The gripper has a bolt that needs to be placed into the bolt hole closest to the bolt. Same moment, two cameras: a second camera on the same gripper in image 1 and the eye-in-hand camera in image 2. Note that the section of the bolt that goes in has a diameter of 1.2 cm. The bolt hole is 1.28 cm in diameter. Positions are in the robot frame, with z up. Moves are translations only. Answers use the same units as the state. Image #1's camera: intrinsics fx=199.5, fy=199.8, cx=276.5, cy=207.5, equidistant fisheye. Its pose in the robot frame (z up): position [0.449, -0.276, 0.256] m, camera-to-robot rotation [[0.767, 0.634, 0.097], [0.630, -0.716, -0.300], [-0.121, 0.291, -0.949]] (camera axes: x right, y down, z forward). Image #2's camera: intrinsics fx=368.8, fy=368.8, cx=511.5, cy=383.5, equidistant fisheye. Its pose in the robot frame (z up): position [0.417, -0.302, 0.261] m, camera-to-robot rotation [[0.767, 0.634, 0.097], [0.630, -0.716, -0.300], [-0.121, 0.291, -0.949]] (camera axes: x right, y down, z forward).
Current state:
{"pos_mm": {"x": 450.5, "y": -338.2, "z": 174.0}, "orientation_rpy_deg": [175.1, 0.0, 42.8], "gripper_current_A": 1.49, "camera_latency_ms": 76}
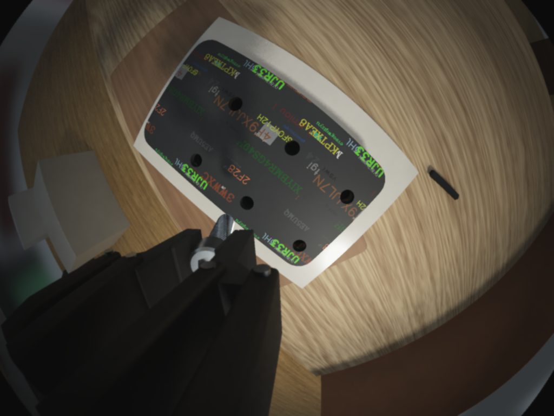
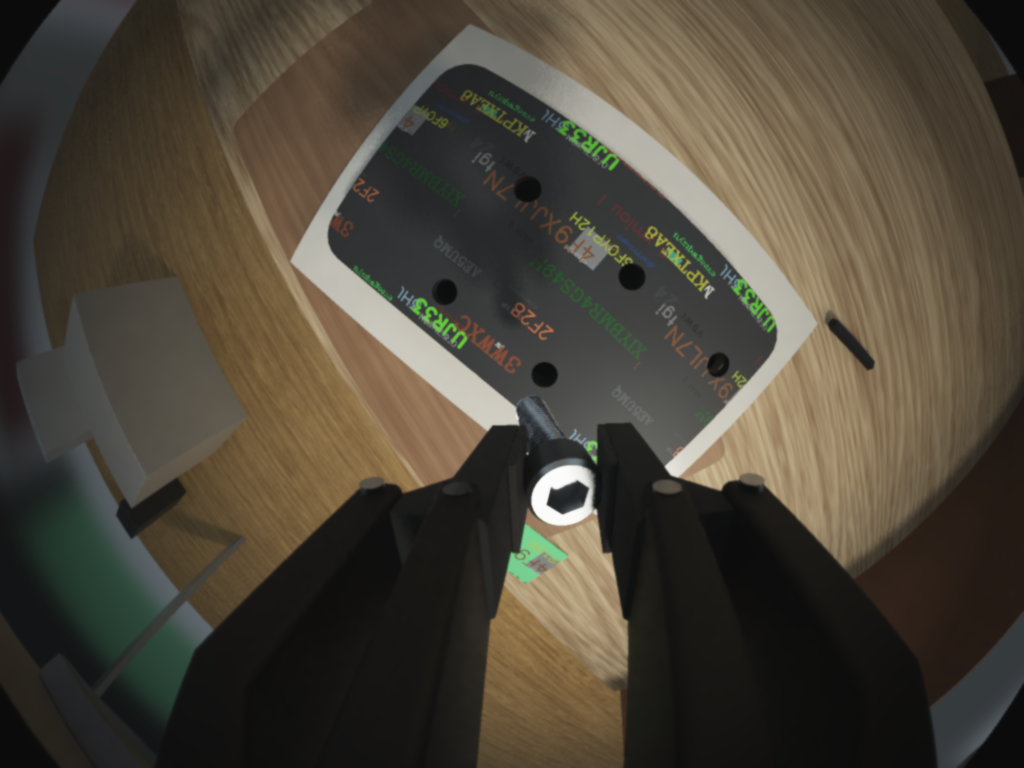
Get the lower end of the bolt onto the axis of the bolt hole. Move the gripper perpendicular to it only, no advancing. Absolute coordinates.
{"x": 452.1, "y": -335.2, "z": 174.0}
